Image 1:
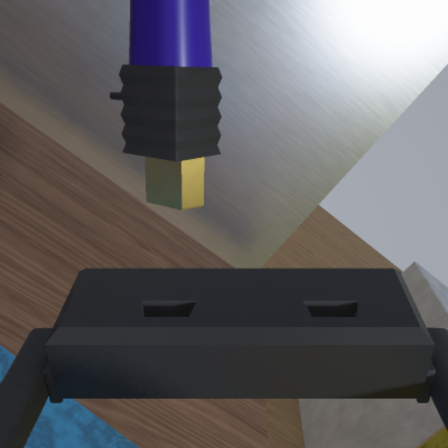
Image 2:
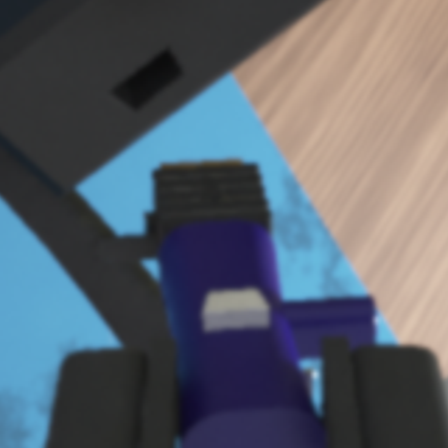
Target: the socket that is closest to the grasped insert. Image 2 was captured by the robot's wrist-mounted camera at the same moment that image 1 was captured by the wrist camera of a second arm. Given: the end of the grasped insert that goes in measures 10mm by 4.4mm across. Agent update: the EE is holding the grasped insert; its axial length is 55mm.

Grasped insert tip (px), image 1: x=172, y=204
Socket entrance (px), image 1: x=167, y=308
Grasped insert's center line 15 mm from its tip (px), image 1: x=171, y=111
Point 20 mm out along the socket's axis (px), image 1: x=159, y=215
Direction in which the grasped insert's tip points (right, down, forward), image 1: [-0.03, 0.93, 0.35]
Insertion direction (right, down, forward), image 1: [0.00, 0.85, 0.53]
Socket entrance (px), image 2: x=148, y=81
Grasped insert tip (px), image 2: x=200, y=176
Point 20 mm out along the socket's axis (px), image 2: x=172, y=167
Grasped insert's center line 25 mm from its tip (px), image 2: x=220, y=280
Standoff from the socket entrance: 22.8 mm
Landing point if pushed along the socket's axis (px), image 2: x=170, y=77
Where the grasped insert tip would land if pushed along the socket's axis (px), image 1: x=180, y=313
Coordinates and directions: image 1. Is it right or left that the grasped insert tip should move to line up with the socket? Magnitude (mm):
Left, 2.4 mm
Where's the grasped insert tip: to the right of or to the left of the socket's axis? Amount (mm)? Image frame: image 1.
Right, 2.4 mm
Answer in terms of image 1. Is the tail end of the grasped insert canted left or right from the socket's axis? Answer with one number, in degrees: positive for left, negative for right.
-3.3
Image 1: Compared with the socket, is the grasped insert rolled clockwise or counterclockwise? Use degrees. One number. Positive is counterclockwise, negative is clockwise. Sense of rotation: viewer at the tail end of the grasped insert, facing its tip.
-36.8
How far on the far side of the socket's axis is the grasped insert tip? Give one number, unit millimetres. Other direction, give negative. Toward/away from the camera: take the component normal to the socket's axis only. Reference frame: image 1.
-1.9
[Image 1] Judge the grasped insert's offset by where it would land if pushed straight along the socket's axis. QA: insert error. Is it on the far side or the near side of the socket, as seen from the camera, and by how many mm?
Near side, 1.9 mm
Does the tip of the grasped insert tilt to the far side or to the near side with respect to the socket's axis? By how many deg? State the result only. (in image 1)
Near side, 10.9 degrees
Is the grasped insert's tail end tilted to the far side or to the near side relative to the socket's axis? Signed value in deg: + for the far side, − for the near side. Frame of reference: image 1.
+10.9
